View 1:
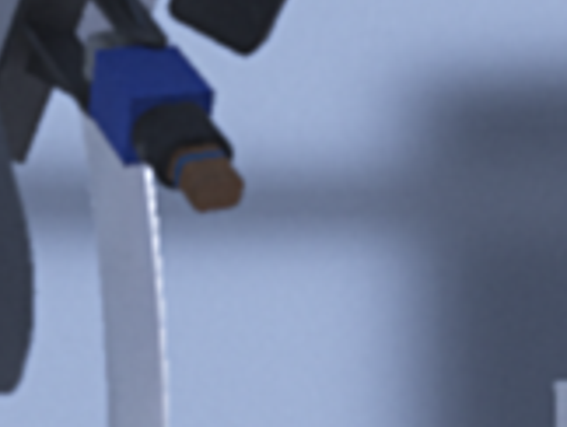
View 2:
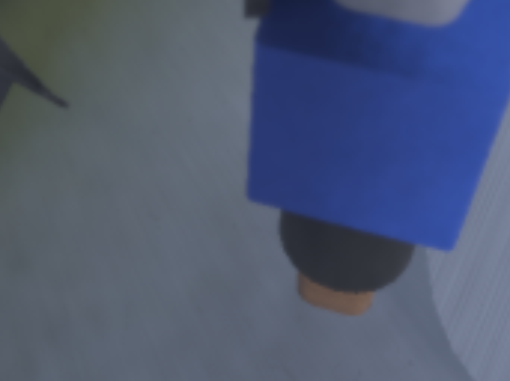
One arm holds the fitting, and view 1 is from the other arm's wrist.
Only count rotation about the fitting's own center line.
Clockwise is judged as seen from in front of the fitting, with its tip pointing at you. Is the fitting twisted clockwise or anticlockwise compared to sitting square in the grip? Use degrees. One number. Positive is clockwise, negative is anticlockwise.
-16
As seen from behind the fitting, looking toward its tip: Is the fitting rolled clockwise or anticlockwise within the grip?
clockwise
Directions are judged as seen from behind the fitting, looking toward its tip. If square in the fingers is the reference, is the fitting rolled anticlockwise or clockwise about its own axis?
clockwise
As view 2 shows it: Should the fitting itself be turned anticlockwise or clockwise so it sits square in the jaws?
anticlockwise
